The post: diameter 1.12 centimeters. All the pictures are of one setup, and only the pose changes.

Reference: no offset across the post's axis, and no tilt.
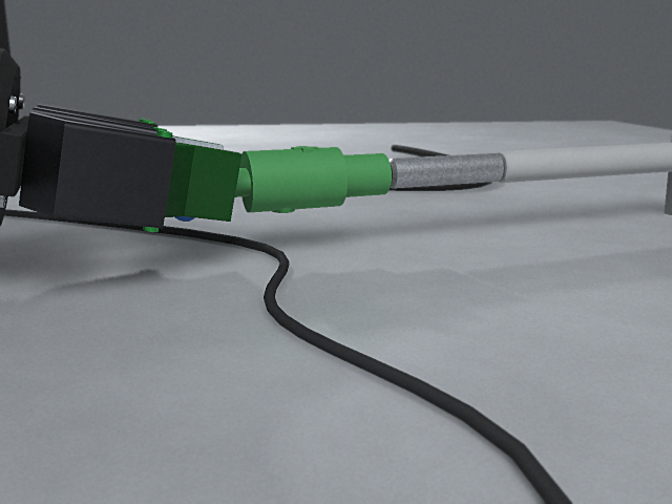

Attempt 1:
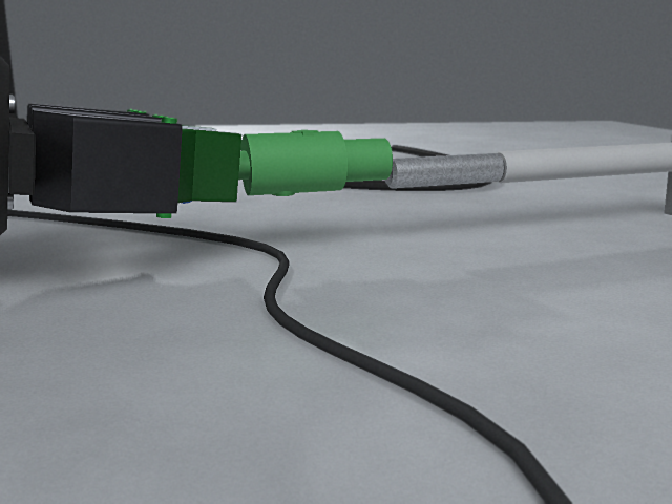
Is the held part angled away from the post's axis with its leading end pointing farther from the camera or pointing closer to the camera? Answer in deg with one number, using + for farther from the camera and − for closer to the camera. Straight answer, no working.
-2
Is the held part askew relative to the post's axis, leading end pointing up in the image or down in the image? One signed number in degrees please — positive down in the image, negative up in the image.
0
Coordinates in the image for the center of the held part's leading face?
[385, 158]
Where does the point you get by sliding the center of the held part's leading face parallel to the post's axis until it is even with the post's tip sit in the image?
[388, 158]

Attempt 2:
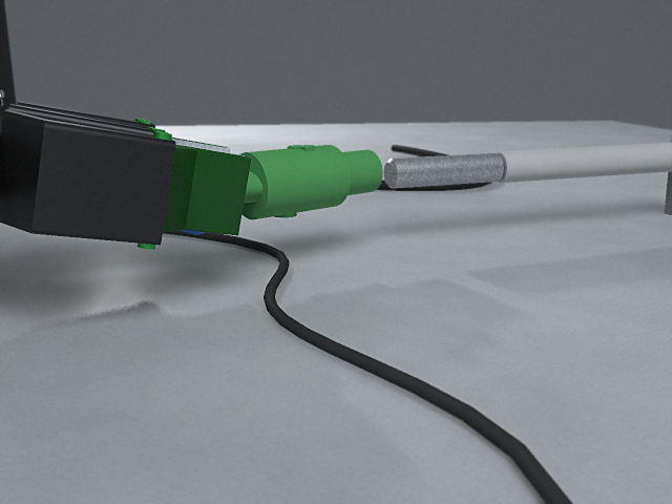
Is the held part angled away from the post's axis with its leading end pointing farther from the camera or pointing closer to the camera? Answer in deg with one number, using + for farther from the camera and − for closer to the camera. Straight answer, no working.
21
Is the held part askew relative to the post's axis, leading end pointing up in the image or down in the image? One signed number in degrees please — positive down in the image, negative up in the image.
-3
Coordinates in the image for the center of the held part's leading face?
[368, 170]
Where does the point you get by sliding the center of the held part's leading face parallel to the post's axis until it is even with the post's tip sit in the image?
[392, 169]

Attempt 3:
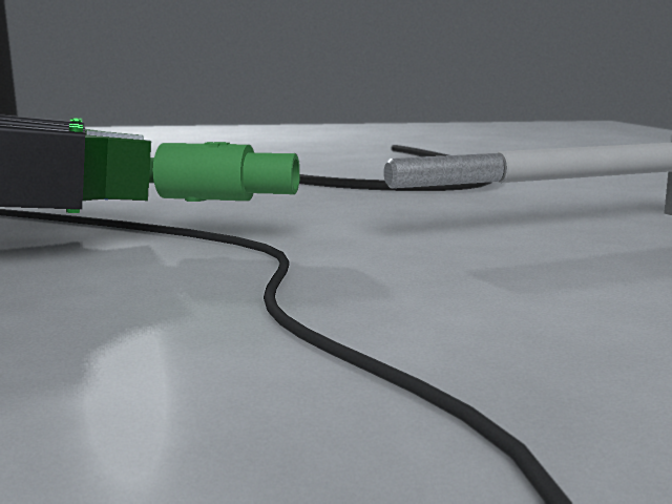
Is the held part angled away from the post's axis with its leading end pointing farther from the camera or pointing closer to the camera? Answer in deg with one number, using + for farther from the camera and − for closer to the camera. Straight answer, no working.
-29
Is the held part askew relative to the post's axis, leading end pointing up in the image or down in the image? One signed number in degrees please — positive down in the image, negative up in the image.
5
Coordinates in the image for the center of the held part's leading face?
[295, 174]
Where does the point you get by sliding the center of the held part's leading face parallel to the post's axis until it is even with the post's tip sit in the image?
[374, 169]

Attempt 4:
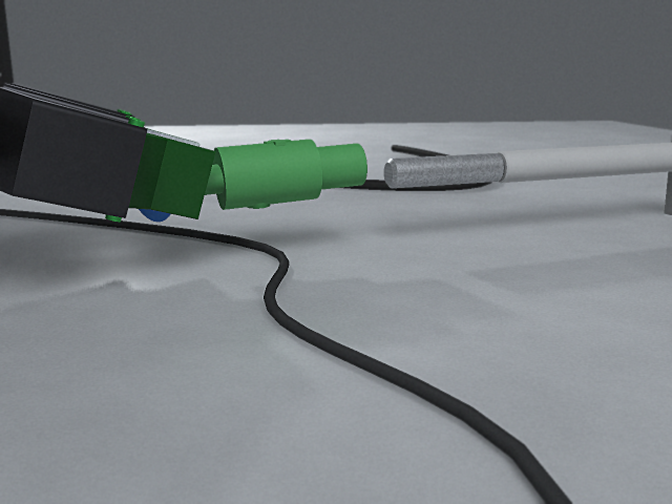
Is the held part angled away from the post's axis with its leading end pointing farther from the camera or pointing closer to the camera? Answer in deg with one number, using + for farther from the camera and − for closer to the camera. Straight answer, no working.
1
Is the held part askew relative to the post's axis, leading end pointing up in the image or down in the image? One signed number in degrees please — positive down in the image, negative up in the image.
-3
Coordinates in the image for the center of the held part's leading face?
[359, 164]
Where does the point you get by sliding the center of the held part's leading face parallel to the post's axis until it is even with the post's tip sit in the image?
[388, 162]

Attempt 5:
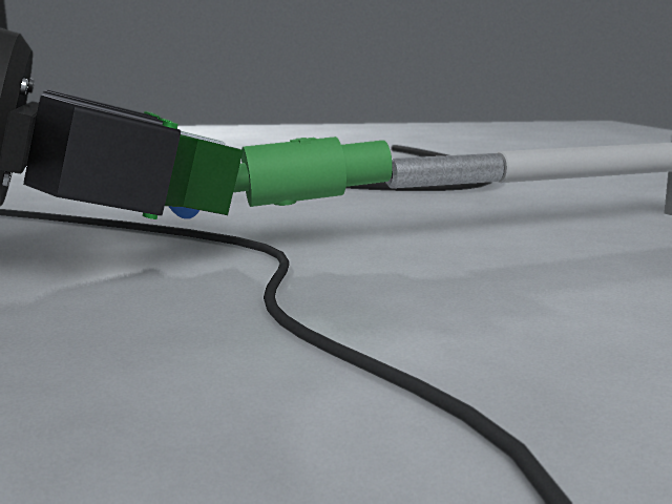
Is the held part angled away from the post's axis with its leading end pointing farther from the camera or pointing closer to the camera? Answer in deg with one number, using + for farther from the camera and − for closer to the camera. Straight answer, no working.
-6
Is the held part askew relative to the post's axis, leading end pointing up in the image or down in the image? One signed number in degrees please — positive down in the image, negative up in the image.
-3
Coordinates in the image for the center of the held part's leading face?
[385, 160]
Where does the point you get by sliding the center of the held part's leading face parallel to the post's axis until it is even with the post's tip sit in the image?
[388, 160]

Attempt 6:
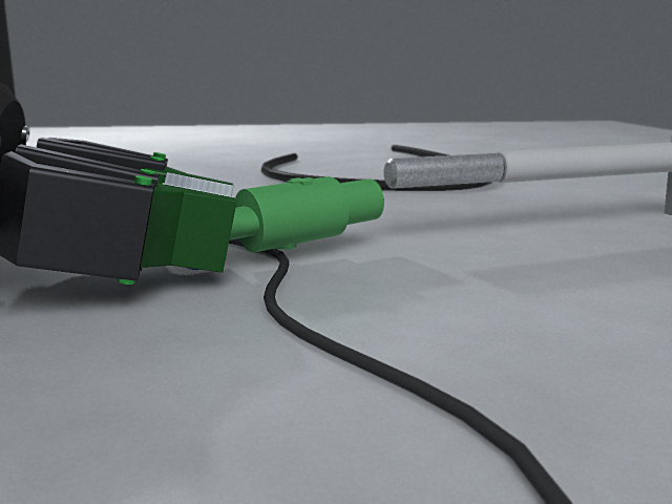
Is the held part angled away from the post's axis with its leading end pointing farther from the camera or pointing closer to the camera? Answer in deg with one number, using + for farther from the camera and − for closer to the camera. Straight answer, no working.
15
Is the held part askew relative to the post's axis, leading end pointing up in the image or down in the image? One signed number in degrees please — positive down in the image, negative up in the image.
-5
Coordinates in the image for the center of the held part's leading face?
[372, 199]
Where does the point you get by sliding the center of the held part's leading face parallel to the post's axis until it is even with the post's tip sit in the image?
[387, 198]

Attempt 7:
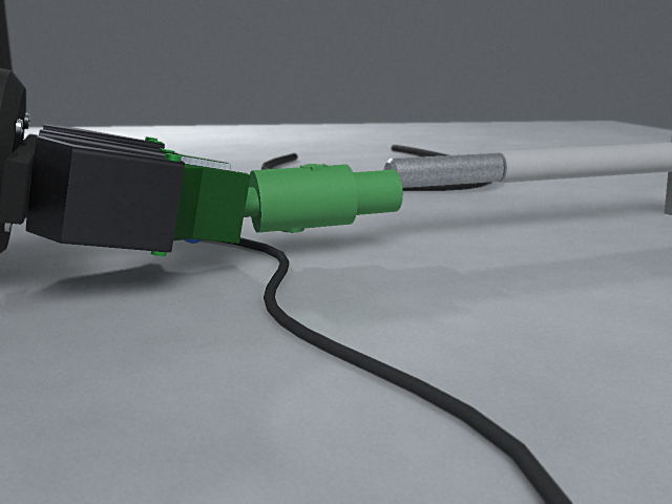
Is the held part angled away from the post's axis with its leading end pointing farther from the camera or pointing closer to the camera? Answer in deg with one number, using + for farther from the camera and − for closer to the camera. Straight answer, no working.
-2
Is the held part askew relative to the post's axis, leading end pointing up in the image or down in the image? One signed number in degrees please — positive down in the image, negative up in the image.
-1
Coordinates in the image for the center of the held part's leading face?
[395, 190]
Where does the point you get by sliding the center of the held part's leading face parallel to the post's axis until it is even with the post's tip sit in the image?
[396, 190]
